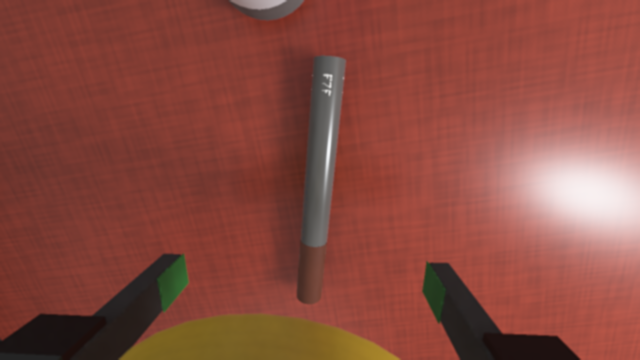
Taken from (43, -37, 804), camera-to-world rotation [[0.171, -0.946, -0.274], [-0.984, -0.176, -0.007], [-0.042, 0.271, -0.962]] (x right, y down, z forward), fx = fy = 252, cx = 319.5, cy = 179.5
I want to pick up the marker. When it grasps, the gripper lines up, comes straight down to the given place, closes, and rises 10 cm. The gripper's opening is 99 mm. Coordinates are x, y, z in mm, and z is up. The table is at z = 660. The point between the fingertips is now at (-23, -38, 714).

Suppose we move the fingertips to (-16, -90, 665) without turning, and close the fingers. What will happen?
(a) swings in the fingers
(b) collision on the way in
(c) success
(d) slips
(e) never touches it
b

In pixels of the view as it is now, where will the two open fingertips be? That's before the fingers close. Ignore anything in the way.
(317, 223) and (484, 227)

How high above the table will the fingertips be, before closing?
5 mm

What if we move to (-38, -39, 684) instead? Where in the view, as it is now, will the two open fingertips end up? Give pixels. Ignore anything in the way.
(218, 258) and (398, 264)

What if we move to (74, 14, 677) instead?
(125, 18) and (341, 17)

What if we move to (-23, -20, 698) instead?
(169, 241) and (375, 247)

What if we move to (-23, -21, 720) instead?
(137, 270) and (387, 278)

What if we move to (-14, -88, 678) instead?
(313, 230) and (497, 235)

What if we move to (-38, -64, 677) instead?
(265, 258) and (438, 264)

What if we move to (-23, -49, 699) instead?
(226, 253) and (435, 259)
